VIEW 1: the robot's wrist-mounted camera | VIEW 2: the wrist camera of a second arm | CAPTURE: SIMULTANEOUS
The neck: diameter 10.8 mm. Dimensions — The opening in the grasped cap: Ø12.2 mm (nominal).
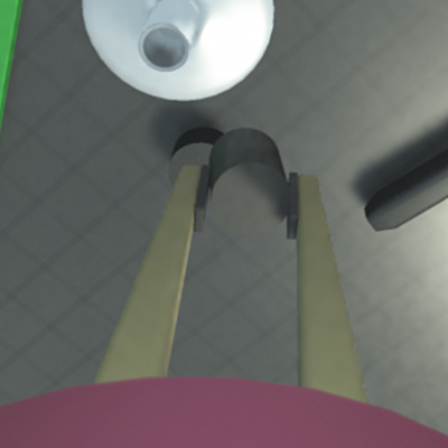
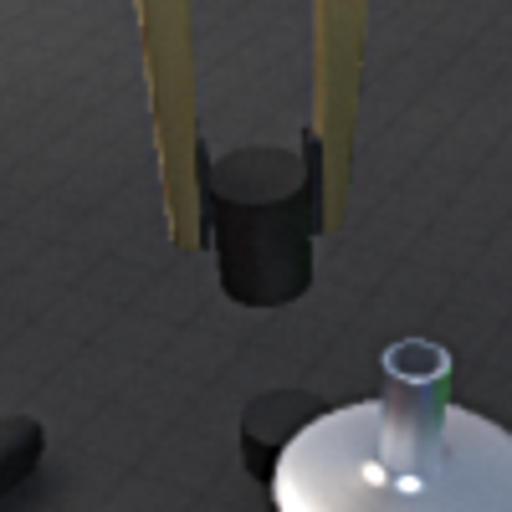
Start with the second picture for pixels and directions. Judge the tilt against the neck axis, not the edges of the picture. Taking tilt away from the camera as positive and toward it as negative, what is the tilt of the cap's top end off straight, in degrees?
-8°
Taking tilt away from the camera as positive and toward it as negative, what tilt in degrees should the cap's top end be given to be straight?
+8°
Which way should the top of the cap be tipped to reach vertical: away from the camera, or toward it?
away
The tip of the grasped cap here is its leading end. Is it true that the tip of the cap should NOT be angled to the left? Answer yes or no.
no
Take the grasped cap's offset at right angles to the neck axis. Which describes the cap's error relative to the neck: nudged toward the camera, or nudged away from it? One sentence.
It's nudged away from the camera.
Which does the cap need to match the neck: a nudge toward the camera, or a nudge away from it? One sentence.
It needs a nudge toward the camera.
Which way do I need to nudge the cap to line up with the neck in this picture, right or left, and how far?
Right, 24.6 mm
